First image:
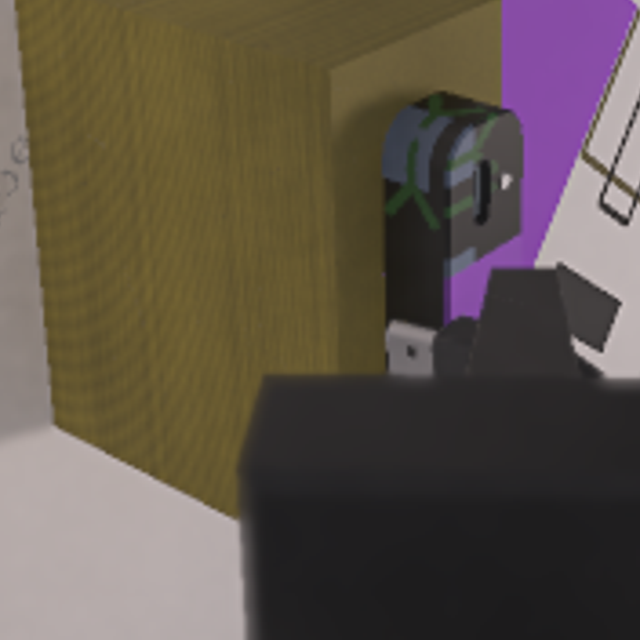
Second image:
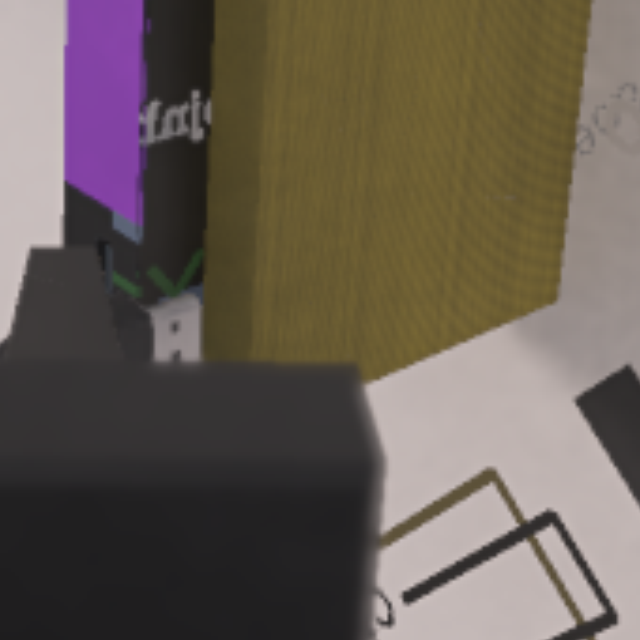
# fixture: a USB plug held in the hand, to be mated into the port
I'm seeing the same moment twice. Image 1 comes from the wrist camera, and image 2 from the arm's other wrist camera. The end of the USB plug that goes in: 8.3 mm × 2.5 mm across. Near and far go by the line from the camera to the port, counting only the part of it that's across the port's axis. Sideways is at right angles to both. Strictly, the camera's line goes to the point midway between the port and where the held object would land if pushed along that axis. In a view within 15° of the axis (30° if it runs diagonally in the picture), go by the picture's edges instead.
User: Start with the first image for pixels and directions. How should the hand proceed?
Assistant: Swing the USB plug's tail end 6° toward the bottom of the picture and 4° nearer to the camera, pivoting on its tip. Shift the USB plug 21.1 mm toward the top of the picture and 17.5 mm further from the camera. Then guide it straight in.
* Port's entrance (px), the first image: (482, 192)
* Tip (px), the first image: (393, 355)
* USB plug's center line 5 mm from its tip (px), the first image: (432, 365)
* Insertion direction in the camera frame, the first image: [-0.81, -0.19, 0.56]
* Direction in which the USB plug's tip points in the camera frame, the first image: [-0.87, -0.11, 0.48]
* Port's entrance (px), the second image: (103, 271)
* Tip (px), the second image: (195, 327)
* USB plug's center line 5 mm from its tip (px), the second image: (155, 341)
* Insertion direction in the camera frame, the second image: [0.82, -0.18, 0.55]
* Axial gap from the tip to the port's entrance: 7.6 mm
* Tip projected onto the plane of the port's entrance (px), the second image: (249, 306)
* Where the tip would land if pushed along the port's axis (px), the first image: (342, 333)
